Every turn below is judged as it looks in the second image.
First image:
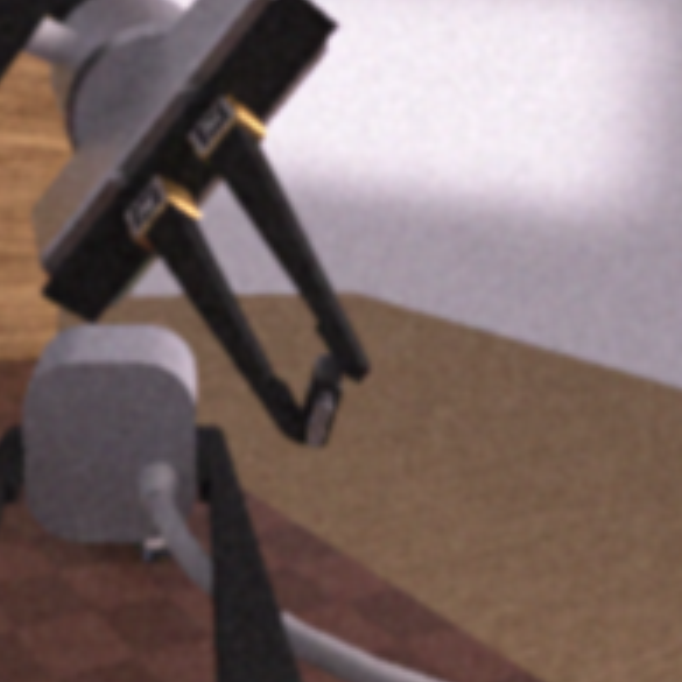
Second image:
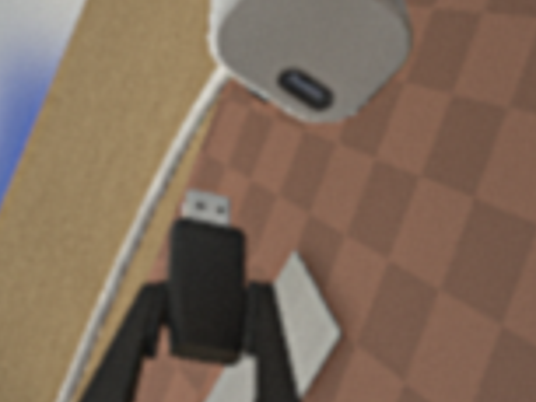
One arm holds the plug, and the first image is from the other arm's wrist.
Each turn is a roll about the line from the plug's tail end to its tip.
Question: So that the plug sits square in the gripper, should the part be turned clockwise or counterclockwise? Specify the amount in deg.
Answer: counterclockwise, 24°
